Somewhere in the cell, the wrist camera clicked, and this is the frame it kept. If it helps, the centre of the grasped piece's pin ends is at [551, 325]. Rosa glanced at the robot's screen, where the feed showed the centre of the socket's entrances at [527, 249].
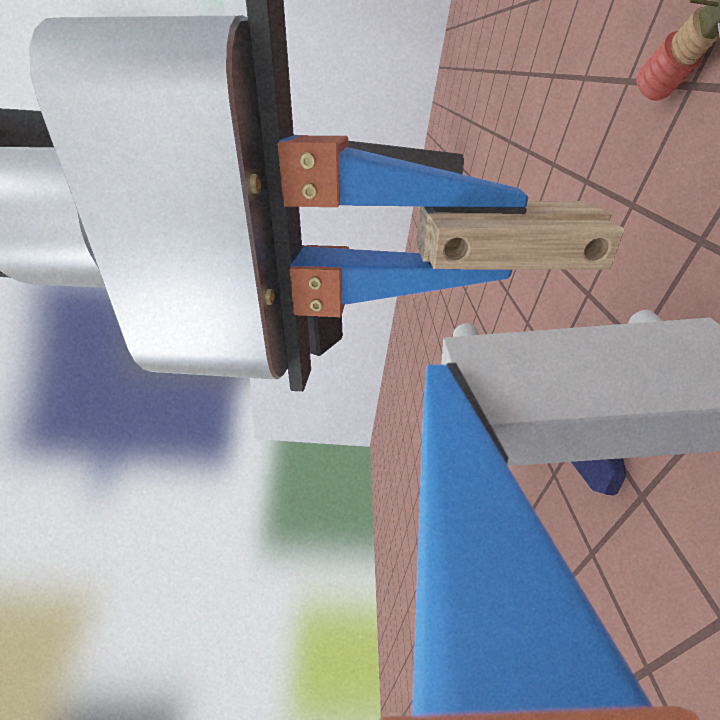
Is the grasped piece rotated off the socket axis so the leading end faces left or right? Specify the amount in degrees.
Left, 1°
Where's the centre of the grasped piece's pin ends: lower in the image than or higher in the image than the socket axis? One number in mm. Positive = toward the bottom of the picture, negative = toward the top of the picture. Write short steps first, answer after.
Leading end at [551, 325], socket at [527, 249]
Gap along the axis ≈ 31.8 mm
Pushed straight in, it lands at [509, 275]
Its miss has a component of 26.2 px toward the bottom of the picture
Scale that way ≈ 3.32 px/mm
Offset = 26.2 / 3.32 = 7.9 mm
Final answer: +7.9
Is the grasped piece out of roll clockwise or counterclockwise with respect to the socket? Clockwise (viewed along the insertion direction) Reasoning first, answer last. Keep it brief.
Across its leading end, its midline runs from [452, 332] to [651, 317]
Matched to the socket, that would run from [453, 326] to [648, 324]
So it's rolled about 4° counterclockwise
Final answer: Counterclockwise
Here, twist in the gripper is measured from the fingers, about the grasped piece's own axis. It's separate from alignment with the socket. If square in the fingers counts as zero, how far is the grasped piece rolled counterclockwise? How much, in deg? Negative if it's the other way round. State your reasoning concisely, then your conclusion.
Across its leading end, its midline runs from [452, 332] to [651, 317]
Square in the fingers, that would run from [453, 326] to [648, 324]
So it's rolled about 4° counterclockwise
Final answer: +4
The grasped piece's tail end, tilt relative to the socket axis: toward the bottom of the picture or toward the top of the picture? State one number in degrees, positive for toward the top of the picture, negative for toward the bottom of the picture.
-5
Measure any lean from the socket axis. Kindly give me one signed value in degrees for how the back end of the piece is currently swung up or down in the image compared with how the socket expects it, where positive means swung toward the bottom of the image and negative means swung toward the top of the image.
+5°
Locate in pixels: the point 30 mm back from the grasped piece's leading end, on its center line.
[618, 418]
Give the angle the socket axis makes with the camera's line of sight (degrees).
28°
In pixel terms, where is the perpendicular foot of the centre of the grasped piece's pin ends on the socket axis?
[576, 294]
